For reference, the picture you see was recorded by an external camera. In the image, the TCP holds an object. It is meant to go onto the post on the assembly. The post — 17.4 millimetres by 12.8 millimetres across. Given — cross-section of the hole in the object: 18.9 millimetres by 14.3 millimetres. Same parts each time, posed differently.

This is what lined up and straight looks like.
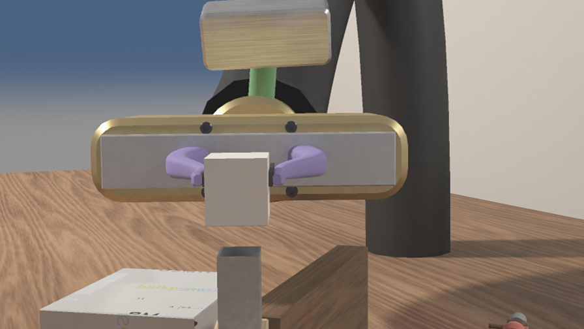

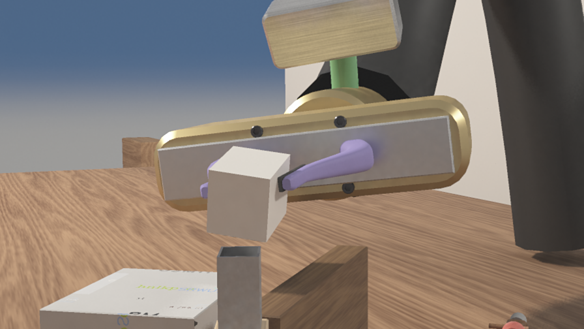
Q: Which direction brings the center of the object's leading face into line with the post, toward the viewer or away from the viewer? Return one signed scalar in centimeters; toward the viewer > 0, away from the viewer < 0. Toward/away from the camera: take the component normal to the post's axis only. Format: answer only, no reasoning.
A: -0.04
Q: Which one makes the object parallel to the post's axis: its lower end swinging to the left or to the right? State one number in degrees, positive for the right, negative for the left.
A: 3
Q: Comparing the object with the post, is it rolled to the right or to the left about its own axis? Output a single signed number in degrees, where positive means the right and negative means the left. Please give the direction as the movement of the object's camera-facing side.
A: -14
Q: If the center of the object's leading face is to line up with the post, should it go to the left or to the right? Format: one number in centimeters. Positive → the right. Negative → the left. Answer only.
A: -0.27
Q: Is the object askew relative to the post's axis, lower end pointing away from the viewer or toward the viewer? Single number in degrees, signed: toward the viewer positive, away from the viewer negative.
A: -15
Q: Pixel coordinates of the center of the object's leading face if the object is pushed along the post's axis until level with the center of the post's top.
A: (248, 251)
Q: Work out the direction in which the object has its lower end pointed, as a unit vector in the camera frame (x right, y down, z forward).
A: [-0.07, 0.94, 0.34]

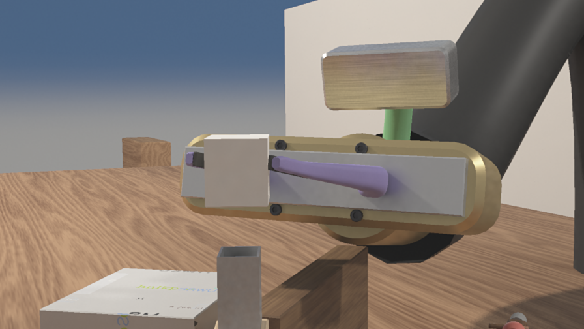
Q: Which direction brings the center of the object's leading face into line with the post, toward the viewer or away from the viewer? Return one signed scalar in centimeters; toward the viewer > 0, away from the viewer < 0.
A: 0.00
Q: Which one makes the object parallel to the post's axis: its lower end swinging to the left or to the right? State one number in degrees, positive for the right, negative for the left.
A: 0
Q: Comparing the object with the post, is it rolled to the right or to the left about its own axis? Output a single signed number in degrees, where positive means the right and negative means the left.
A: 0
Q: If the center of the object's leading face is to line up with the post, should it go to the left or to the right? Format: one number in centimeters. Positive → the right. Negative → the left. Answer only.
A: -0.01
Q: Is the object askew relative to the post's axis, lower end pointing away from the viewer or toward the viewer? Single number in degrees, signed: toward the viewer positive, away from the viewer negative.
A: 0
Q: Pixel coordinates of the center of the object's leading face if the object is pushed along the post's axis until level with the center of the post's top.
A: (239, 251)
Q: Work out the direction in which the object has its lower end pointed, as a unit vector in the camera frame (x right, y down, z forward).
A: [0.01, 1.00, 0.09]

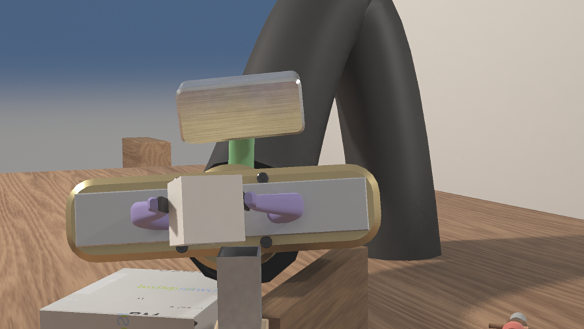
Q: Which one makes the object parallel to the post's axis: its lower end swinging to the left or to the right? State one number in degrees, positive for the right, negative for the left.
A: -2
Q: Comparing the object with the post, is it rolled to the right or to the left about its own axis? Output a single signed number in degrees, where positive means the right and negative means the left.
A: 19
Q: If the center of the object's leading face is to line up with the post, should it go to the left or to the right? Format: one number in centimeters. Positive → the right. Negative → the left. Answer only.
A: 1.03
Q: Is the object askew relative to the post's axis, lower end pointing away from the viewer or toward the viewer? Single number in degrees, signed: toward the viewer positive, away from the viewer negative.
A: 11
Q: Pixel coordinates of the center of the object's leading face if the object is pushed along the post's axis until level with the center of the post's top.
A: (206, 252)
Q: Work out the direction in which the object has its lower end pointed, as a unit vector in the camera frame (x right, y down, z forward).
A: [0.06, 0.99, -0.11]

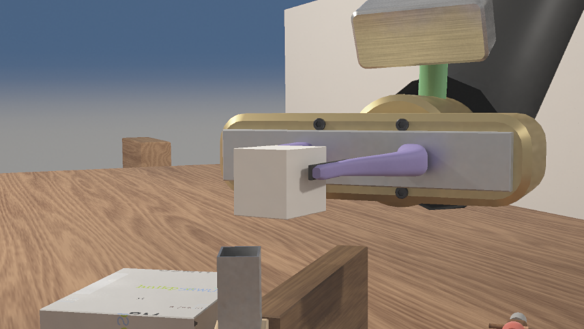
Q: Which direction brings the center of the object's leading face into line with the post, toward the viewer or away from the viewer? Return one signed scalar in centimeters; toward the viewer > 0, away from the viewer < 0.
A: -0.33
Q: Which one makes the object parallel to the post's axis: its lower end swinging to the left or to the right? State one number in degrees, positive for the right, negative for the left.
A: 1
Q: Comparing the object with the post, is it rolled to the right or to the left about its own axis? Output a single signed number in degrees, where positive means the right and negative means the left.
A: -32
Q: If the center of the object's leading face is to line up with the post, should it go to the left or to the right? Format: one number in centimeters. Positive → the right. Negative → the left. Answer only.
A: -1.31
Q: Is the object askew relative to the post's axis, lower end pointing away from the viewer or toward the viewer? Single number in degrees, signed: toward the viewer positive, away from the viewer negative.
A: 1
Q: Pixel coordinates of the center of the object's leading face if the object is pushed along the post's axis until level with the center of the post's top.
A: (281, 252)
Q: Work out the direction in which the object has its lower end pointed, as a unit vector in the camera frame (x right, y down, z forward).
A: [0.00, 1.00, 0.07]

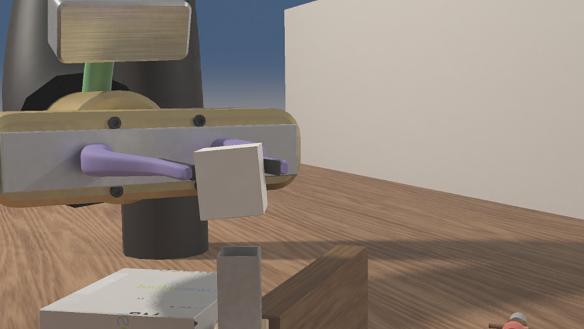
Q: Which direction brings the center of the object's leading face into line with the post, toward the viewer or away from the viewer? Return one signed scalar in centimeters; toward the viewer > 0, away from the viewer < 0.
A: -0.27
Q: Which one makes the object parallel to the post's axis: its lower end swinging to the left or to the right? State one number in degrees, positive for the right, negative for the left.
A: -5
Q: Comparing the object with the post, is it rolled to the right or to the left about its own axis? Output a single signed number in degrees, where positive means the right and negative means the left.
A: -1
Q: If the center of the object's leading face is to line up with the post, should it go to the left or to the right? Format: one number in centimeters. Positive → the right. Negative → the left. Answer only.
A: 0.10
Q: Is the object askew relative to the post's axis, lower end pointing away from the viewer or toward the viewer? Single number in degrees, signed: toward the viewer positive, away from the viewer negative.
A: 1
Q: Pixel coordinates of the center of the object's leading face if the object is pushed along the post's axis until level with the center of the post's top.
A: (236, 253)
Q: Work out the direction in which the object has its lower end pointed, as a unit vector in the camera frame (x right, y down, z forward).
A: [0.09, 0.99, 0.07]

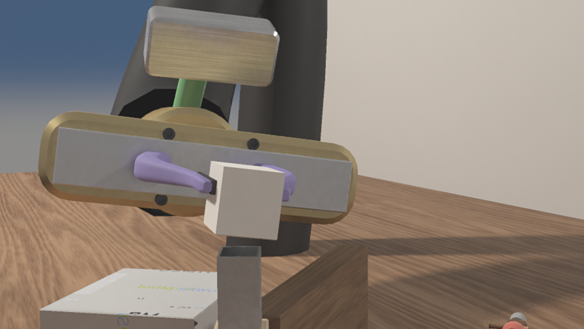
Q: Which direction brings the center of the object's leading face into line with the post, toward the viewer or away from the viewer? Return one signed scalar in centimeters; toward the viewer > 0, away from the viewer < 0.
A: -0.17
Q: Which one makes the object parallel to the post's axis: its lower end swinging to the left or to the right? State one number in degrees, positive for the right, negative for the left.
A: 8
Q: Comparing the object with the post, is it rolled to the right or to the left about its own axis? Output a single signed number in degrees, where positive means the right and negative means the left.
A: 15
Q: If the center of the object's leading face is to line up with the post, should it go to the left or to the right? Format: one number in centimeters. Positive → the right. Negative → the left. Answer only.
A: 0.01
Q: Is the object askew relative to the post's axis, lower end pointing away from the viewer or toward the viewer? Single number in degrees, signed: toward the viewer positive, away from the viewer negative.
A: 2
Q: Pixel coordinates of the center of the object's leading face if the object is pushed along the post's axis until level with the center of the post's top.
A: (239, 252)
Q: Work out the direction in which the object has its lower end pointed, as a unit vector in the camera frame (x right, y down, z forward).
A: [-0.12, 0.99, 0.04]

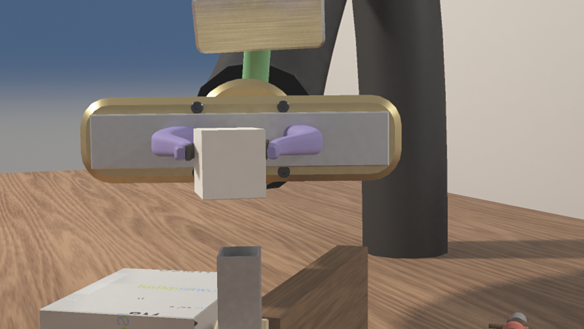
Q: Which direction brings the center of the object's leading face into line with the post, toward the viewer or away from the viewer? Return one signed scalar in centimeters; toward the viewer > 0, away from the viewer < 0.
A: -0.32
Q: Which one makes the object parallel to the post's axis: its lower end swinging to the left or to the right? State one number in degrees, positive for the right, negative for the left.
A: 0
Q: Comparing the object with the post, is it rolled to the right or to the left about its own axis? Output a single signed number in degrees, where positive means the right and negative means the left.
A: 12
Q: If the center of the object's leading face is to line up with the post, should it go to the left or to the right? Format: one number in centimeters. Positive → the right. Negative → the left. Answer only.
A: 0.29
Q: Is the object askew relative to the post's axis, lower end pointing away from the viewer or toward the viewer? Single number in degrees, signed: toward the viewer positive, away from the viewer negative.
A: 1
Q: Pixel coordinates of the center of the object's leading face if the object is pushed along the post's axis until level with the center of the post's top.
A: (230, 253)
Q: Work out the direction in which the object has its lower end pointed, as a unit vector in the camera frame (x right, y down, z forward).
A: [0.01, 1.00, 0.07]
